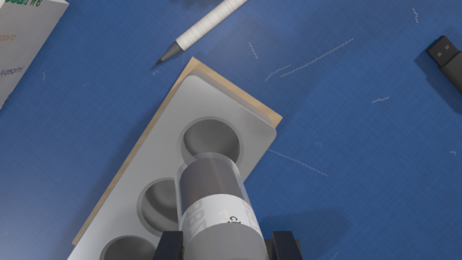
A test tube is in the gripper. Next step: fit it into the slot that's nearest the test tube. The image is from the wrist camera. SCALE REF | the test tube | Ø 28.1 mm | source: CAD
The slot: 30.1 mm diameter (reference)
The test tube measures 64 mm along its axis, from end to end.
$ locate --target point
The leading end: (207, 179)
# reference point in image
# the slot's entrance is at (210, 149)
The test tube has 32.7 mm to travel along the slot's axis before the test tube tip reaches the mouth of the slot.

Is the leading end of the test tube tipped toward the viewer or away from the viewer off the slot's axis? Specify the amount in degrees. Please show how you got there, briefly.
Leading end at (207, 179)
30 mm back along its center line: (217, 223)
If it were straight, that would be at (203, 207)
The difference has a component of 14.8 px away from the viewer
At about 2.56 px/mm, that's 14.8 / 2.56 = 5.8 mm
Its back end leans asin(5.8 / 30) = 11° that way, so its leading end points toward the viewer
So: Toward, 11 deg
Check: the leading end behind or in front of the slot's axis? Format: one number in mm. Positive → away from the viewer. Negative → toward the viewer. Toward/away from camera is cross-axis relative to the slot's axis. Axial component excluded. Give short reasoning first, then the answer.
Leading end at (207, 179), slot at (210, 149)
Gap along the axis ≈ 32.7 mm
Pushed straight in, it lands at (210, 158)
Its miss has a component of 8.6 px away from the viewer
Scale that way ≈ 1.91 px/mm
Offset = 8.6 / 1.91 = 4.5 mm
So: 4.5
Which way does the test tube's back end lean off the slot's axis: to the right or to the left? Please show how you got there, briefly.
Leading end at (207, 179)
30 mm back along its center line: (217, 223)
If it were straight, that would be at (203, 207)
The difference has a component of 15.8 px to the right
At about 2.74 px/mm, that's 15.8 / 2.74 = 5.8 mm
Its back end leans asin(5.8 / 30) = 11° that way, so its leading end points to the left
So: Right
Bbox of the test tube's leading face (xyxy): [177, 154, 236, 204]
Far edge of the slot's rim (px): (206, 177)
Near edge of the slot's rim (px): (214, 120)
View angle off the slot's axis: 16 deg
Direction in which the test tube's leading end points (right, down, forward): [-0.16, -0.42, 0.89]
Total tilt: 16 deg
